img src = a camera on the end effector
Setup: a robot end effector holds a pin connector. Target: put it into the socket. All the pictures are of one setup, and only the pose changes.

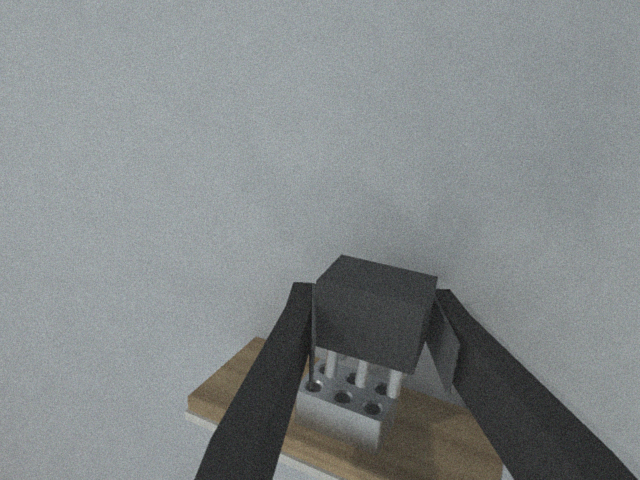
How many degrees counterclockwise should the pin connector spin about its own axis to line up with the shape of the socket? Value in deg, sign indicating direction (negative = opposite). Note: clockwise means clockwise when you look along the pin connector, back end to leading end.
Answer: -4
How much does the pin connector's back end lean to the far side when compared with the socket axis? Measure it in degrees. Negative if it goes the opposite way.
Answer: 0
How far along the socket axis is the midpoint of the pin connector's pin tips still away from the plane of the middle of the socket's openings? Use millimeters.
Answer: 7 mm

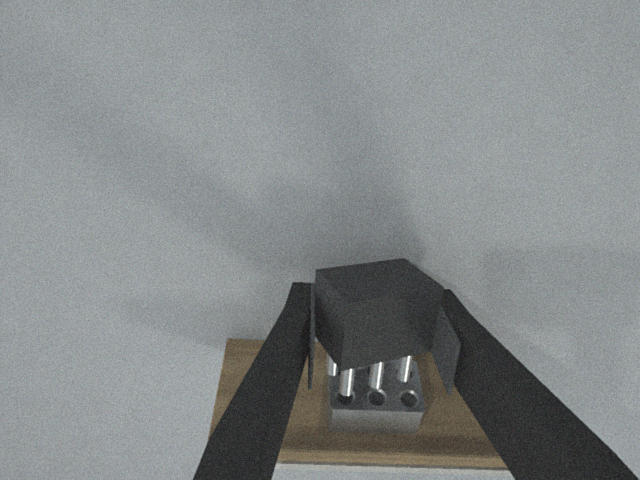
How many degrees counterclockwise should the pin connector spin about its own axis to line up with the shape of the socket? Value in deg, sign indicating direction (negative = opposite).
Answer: -22
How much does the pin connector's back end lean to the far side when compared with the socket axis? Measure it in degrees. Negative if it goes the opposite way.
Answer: 17
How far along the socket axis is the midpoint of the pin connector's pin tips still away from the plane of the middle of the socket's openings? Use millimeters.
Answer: 5 mm

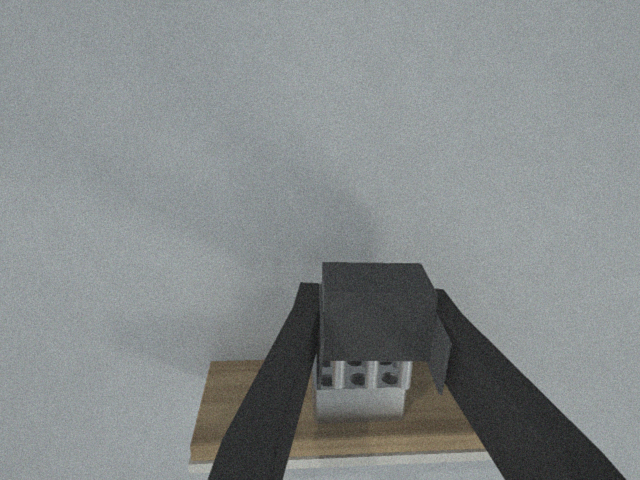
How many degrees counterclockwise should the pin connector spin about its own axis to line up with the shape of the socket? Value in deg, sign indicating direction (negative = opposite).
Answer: 3
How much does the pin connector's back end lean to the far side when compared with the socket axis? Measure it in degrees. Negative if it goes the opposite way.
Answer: 0
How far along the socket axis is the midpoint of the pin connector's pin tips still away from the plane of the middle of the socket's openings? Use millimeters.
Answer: 3 mm

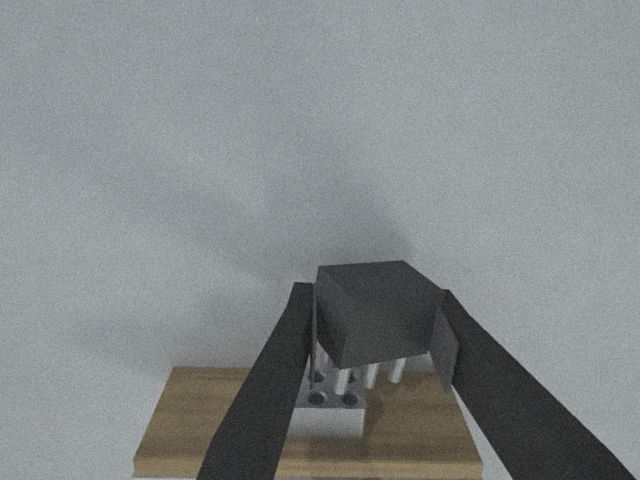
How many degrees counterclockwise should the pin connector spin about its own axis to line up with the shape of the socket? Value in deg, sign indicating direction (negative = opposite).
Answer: -25
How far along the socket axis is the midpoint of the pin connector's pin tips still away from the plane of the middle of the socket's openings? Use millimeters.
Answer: 3 mm

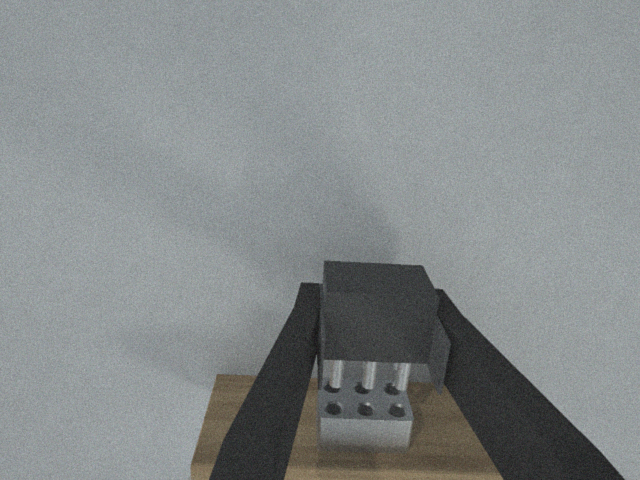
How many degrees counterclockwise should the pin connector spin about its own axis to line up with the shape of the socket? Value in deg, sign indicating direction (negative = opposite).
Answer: 0
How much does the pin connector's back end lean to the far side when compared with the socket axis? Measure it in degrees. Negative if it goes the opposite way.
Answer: 0
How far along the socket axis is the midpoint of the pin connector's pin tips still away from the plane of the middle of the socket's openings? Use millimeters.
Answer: 11 mm

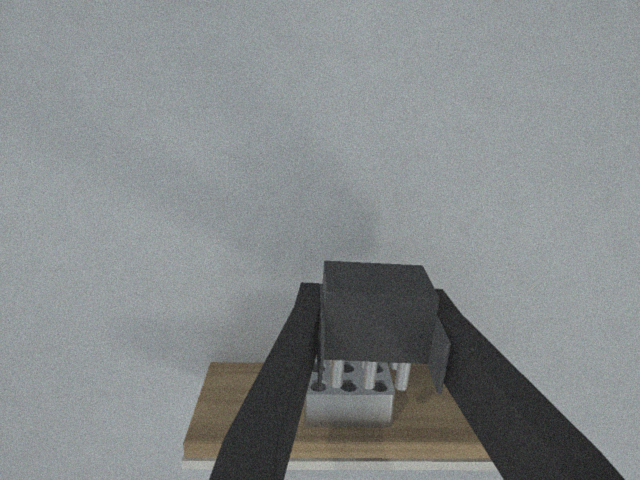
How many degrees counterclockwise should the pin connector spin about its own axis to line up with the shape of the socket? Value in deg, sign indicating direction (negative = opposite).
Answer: 0
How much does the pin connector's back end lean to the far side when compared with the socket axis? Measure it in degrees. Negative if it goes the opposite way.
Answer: -1
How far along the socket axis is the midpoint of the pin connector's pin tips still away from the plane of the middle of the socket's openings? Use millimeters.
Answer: 8 mm

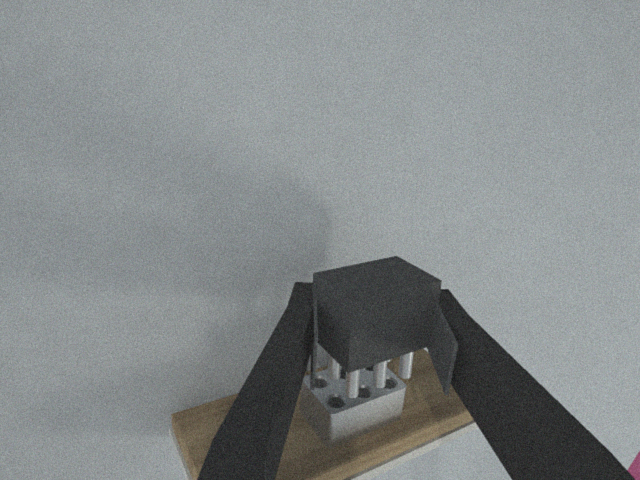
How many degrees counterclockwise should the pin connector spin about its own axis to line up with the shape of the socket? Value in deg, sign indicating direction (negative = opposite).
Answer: 1
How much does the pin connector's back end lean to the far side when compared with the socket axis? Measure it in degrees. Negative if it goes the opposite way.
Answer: 1
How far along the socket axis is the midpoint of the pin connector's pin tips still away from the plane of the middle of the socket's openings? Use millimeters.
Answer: 6 mm

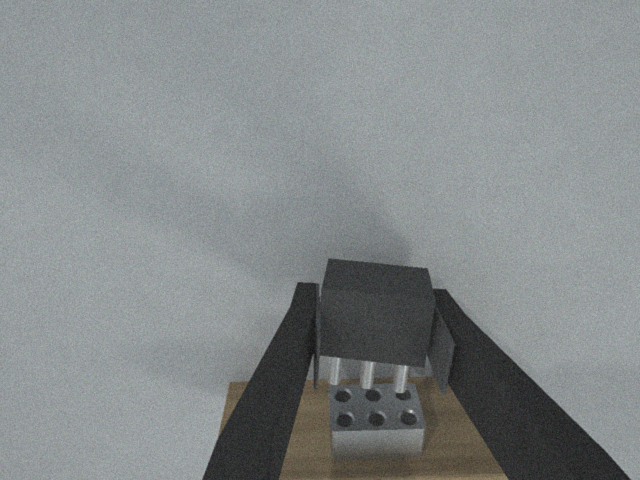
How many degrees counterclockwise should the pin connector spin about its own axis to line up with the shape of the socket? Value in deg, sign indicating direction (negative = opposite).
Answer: 7
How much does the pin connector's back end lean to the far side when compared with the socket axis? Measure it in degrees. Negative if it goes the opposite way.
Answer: 6
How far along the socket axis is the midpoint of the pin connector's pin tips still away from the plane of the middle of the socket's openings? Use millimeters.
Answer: 13 mm
